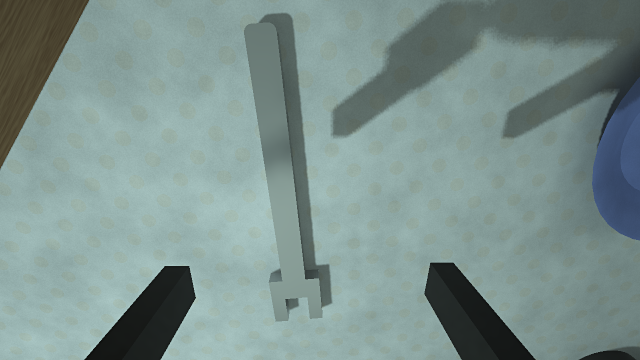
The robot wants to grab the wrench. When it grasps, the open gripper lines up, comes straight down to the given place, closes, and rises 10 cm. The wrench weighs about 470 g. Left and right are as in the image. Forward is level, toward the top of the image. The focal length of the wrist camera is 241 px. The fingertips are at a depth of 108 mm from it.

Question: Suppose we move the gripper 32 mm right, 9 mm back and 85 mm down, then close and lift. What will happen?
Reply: A finger hits the wrench on the way in.

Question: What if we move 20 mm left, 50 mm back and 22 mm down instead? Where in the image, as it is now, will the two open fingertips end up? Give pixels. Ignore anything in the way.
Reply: (191, 321) and (364, 317)

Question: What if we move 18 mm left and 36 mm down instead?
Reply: (191, 235) and (368, 233)

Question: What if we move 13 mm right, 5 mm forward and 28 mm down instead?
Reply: (240, 233) and (427, 232)

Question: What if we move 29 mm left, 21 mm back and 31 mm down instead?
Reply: (174, 271) and (350, 269)
